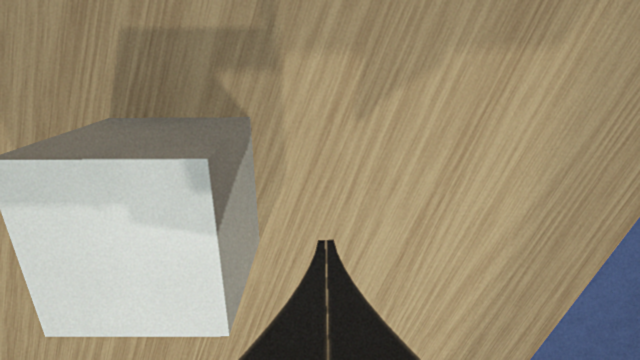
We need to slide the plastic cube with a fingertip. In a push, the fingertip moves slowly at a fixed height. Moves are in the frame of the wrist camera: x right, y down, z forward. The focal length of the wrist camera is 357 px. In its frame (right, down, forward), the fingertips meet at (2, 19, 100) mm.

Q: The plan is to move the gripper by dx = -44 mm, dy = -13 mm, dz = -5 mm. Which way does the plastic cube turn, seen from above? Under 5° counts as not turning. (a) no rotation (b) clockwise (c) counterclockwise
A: c

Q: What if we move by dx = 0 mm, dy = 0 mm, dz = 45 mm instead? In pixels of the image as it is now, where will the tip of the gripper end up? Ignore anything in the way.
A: (324, 226)

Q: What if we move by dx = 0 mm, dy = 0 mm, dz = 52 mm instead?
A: (323, 224)
